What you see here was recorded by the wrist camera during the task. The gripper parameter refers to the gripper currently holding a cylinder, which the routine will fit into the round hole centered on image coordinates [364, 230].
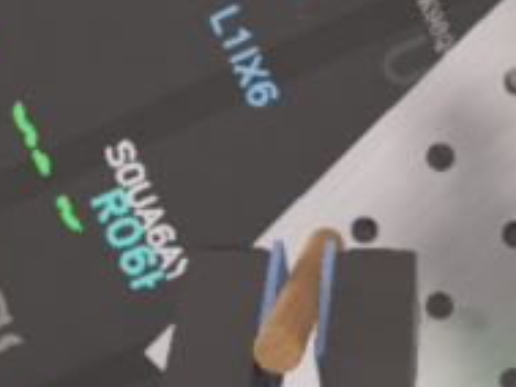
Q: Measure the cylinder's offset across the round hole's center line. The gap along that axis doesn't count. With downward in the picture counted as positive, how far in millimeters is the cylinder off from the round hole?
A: -17.4 mm
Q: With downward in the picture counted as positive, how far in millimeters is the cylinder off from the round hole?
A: -17.4 mm
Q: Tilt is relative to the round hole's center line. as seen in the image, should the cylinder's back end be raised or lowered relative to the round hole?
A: it should be raised.
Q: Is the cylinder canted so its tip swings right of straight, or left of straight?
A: Left
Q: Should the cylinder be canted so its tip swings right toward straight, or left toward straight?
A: Right
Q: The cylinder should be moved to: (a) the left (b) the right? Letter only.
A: a
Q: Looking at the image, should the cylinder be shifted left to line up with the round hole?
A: Yes
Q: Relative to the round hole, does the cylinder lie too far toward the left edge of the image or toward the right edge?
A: It lies too far toward the right edge.
